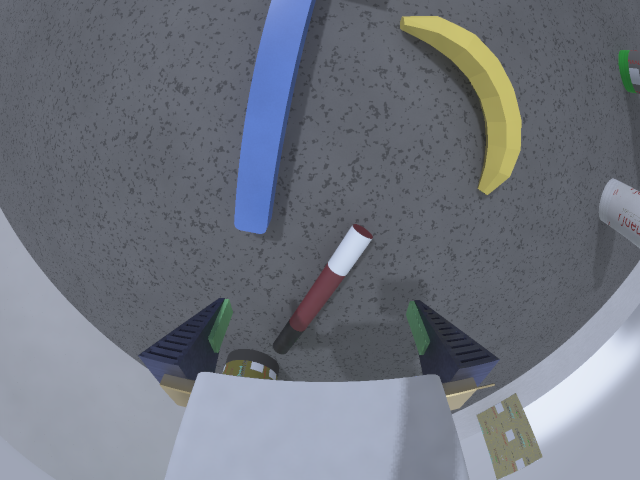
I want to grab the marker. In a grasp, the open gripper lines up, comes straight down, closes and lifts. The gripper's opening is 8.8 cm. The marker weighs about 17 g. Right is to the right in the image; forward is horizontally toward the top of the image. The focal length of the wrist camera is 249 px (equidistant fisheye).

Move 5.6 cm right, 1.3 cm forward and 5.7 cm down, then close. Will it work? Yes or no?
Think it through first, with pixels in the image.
Open fingertips: (339, 232) and (459, 234)
Their height above the table: 1.0 cm
Way in: clear.
The fingers overlap it by 0.6 cm from their tips.
They only catch its edge, so the first finger pushes it aside.
Answer: No
